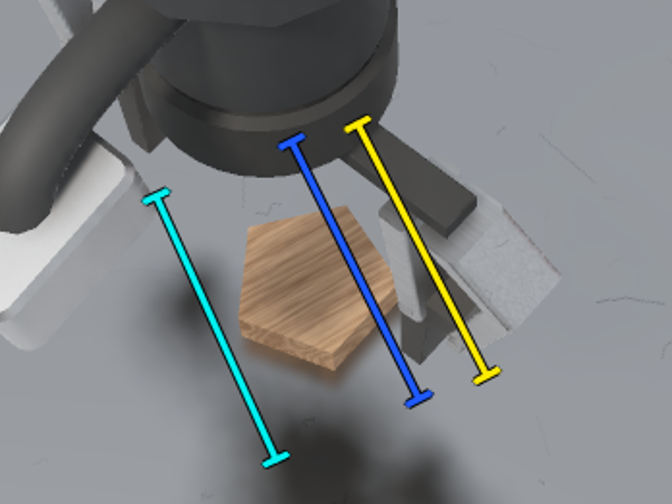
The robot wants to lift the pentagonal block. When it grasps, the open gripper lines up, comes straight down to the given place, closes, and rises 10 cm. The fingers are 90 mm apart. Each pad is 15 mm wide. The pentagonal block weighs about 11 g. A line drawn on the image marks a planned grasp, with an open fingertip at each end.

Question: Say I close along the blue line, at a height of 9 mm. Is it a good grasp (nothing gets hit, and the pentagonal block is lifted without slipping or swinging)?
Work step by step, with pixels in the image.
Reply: Open fingertips: [291, 141] and [418, 398]
Way in: clear.
The fingers overlap it by 3 mm from their tips.
Width at the pads: 38 mm
Once gripped, the pads press on it about 20° from head-on.
Weight: about 11 g
Center of mass: [313, 285], 12 mm horizontally from the middle of where it's gripped
The pads can hold that.
Answer: Yes
